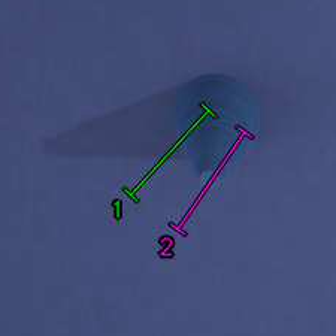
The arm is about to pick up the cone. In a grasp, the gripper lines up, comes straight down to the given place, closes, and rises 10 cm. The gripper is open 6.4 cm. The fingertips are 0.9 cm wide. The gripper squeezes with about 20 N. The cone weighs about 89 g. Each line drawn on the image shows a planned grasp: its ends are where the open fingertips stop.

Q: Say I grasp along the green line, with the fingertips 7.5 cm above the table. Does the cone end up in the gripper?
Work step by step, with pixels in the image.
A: Open fingertips: [130, 194] and [208, 110]
Way in: clear.
Between the pads: nothing. They close 0.5 cm to the side of it.
Answer: No.
